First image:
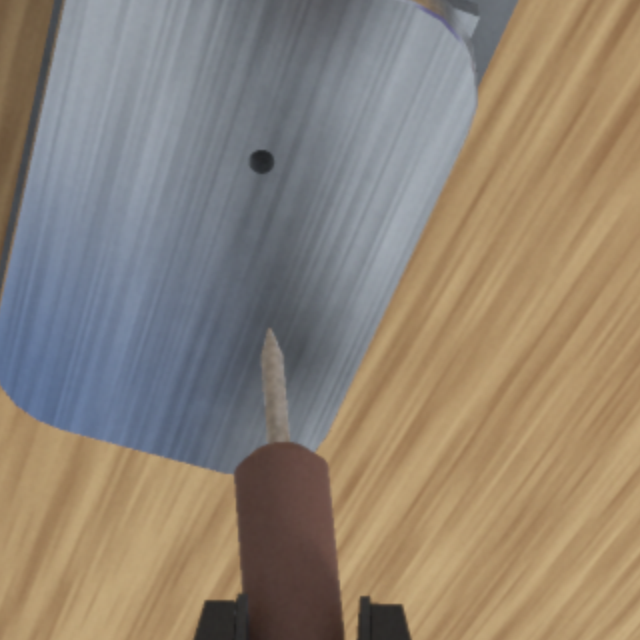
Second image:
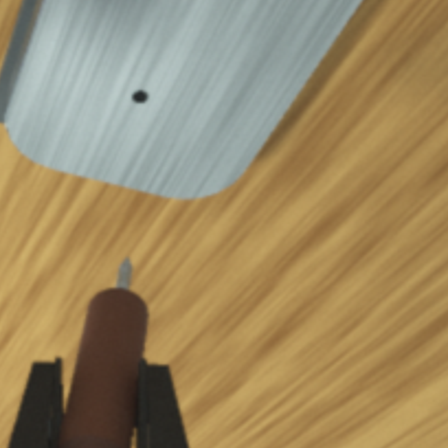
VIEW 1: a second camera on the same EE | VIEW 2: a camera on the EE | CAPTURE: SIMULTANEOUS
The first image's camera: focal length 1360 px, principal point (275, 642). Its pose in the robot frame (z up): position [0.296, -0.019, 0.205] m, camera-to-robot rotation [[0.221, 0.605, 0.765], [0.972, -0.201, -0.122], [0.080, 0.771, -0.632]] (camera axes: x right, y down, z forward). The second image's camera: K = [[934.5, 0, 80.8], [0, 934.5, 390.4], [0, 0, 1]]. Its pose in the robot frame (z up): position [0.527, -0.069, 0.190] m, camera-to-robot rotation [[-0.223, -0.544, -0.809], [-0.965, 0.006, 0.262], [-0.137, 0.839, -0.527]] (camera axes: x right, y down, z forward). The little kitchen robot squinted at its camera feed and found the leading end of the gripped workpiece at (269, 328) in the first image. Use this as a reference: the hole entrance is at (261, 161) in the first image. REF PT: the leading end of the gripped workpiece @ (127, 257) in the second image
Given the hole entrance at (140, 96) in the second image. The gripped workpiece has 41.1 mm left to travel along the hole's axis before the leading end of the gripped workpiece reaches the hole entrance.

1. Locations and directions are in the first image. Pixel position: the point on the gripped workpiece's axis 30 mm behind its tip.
(288, 560)

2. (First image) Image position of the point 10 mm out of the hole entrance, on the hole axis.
(258, 200)

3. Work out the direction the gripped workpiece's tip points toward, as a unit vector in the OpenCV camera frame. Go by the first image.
[-0.07, -0.93, 0.35]

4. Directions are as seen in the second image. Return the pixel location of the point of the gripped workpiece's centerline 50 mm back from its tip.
(97, 431)

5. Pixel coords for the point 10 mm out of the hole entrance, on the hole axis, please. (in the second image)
(140, 131)

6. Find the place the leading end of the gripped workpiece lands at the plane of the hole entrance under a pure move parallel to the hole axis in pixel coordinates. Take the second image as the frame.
(128, 102)

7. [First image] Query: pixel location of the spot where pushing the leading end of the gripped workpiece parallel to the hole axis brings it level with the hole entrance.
(278, 151)

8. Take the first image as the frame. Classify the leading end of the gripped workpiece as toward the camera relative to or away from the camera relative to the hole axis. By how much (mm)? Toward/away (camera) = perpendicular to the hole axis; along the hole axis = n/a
toward, 1.8 mm

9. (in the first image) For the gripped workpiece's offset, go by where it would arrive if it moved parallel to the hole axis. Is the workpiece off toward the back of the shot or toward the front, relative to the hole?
Toward the front

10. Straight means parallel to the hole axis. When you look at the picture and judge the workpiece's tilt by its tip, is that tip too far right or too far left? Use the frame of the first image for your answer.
The tip is too far left.

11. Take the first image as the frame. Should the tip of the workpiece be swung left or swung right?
It should be swung right.

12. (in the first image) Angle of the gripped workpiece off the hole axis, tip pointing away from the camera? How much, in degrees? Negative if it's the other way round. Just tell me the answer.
-21

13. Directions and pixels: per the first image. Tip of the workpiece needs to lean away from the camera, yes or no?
Yes

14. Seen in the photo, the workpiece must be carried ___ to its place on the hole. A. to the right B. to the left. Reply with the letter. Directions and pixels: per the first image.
B
